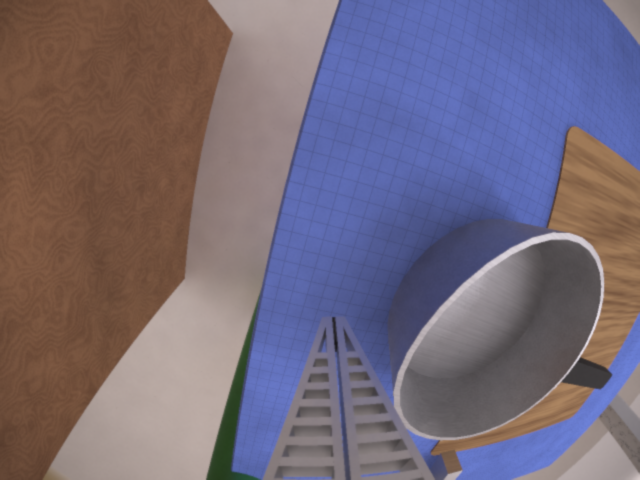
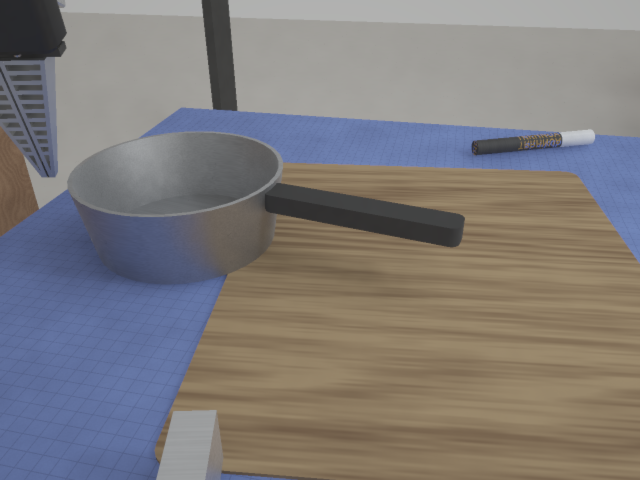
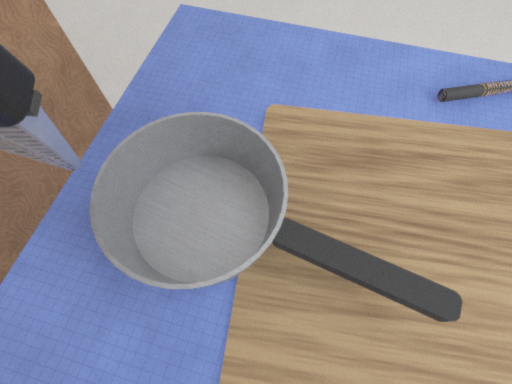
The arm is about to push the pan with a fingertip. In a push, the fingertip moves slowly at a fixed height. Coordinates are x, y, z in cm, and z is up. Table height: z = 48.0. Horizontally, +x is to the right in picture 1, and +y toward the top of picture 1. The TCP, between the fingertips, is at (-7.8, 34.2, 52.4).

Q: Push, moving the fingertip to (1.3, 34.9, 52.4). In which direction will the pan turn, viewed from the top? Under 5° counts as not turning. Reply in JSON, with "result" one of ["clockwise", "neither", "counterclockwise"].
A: {"result": "clockwise"}

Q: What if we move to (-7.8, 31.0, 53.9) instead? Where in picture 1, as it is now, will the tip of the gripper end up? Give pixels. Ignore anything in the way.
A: (333, 387)

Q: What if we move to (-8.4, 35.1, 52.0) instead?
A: (321, 301)

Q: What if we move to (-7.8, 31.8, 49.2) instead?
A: (328, 322)

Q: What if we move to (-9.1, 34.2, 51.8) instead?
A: (308, 315)

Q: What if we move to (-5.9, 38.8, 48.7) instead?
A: (364, 211)

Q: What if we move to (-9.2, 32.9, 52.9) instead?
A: (306, 348)
